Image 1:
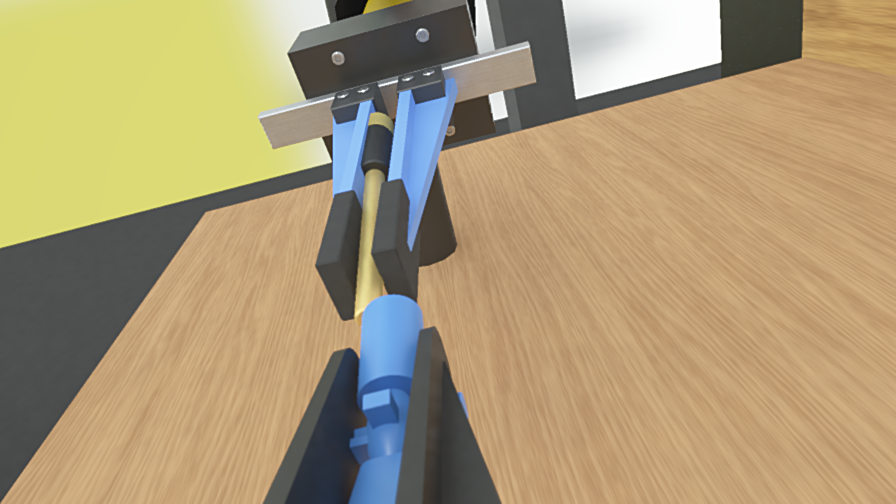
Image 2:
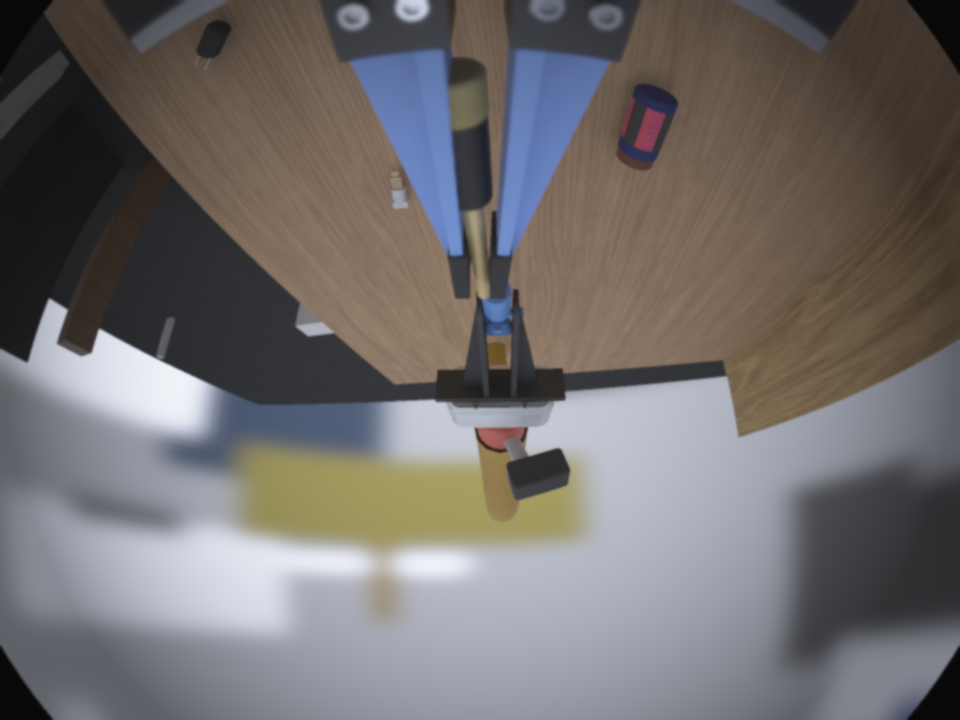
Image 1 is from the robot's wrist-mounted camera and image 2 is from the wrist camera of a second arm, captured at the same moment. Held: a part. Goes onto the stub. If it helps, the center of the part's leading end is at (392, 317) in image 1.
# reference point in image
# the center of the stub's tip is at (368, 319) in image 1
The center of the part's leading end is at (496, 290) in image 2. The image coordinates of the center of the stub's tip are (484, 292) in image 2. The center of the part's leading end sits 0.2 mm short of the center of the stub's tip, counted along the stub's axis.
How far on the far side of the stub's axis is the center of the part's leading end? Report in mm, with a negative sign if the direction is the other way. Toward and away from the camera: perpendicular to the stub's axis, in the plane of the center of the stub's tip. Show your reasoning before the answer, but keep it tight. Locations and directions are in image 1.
Image 1: leading end at (392, 317), stub at (368, 319)
Image 2: leading end at (496, 290), stub at (484, 292)
Let g be the gap along the axis, d the offset away from image 1's camera, and s the offset to the right in image 1
s ≈ 5.3 mm
In image 1 it looks -0.5 mm out along the axis: 0.65 g + 0.76 d - 0.02 s = -0.5
In image 2 it looks -0.4 mm out along the axis: 0.39 g - 0.9 d - 0.2 s = -0.4
Solving: g = 0.2 mm, d = -0.7 mm
Answer: -0.7
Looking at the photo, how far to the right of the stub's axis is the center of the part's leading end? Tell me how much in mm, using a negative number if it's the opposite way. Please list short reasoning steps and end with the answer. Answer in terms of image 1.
Leading end at (392, 317), stub at (368, 319)
Gap along the axis ≈ 0.2 mm
Pushed straight on, it lands at (392, 317)
Its miss has a component of 24.0 px to the right
Scale that way ≈ 4.56 px/mm
Offset = 24.0 / 4.56 = 5.3 mm
Answer: 5.3
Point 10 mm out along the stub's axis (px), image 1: (367, 350)
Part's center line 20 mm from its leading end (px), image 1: (392, 384)
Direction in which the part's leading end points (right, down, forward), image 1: [-0.08, -0.57, 0.82]
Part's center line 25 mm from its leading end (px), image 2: (497, 309)
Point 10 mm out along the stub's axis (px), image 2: (485, 301)
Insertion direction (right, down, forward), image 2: [-0.07, -0.21, -0.98]
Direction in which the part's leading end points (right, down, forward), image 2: [-0.07, -0.21, -0.98]
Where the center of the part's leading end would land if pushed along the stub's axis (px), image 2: (496, 290)
